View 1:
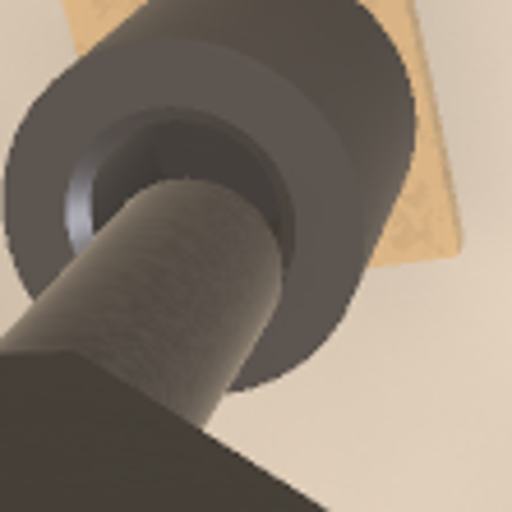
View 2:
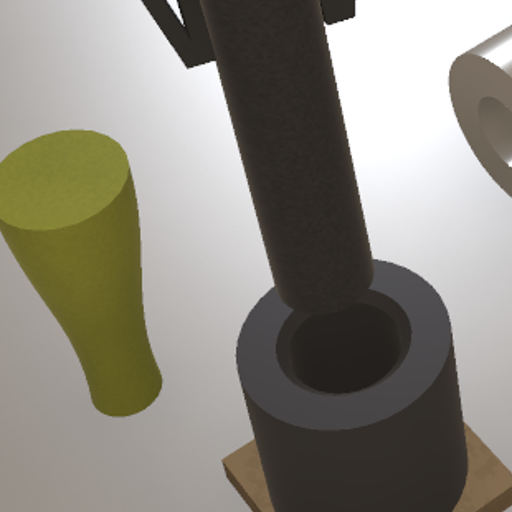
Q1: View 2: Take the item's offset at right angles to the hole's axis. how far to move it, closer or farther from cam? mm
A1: closer, 3.9 mm
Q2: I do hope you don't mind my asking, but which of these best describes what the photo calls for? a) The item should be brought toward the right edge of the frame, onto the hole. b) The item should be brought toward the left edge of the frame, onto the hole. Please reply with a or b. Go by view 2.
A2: a
